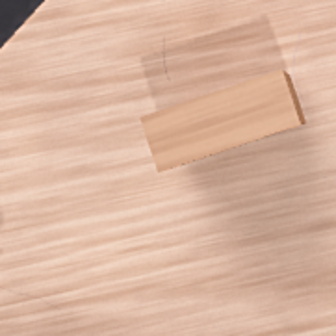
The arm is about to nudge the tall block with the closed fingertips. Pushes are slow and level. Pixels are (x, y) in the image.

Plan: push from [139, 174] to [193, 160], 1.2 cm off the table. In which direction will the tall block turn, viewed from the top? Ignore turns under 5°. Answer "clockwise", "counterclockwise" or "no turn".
counterclockwise
